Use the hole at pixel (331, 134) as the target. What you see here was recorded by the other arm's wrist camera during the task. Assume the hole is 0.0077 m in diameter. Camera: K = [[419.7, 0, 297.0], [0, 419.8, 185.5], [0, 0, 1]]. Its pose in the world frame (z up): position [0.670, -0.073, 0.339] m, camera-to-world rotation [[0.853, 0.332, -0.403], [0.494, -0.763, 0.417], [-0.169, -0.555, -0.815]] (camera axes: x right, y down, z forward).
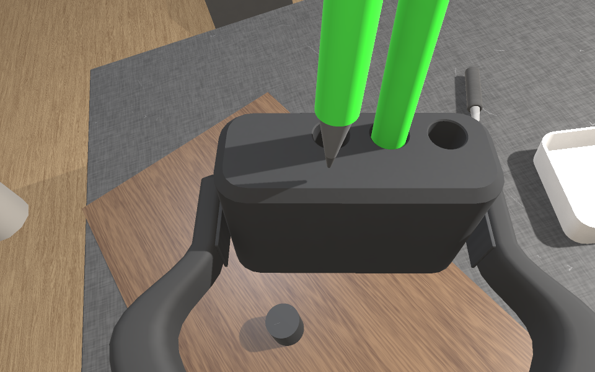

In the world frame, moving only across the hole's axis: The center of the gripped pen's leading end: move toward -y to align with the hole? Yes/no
no
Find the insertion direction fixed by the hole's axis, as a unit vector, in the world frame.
[-0.14, -0.08, -0.99]
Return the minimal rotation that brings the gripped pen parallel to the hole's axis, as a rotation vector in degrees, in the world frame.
[2, -1, 0]
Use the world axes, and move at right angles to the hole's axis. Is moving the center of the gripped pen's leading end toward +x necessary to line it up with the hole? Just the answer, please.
no
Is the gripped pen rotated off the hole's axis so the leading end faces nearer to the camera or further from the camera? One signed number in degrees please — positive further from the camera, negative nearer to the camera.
-1
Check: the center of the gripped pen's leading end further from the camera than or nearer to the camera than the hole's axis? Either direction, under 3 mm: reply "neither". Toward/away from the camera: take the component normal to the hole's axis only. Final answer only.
nearer
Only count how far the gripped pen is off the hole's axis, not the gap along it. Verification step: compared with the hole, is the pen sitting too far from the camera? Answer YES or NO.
NO
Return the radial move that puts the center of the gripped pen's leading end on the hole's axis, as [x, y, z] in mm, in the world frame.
[-4.4, 10.0, -0.2]
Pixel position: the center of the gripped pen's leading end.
[328, 166]
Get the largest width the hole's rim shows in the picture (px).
37 px
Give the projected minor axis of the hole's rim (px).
28 px
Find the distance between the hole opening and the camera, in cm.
8.7 cm
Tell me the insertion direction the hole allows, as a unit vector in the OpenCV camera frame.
[0.01, 0.56, 0.83]
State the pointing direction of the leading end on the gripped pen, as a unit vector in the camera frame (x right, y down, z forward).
[-0.03, 0.58, 0.81]
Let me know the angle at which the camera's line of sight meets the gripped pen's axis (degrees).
39 deg
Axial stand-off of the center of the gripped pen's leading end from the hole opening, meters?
0.0034 m
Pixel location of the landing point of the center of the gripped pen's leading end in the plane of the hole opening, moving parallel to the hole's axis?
[328, 177]
